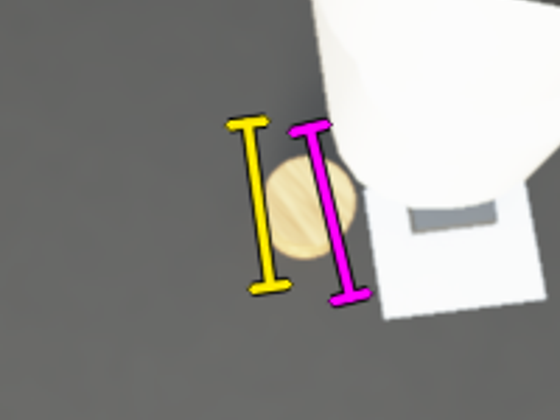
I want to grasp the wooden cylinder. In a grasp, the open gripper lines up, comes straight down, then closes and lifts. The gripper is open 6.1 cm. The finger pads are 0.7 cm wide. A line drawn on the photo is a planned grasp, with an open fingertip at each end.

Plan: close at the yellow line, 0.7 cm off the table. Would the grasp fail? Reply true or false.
true
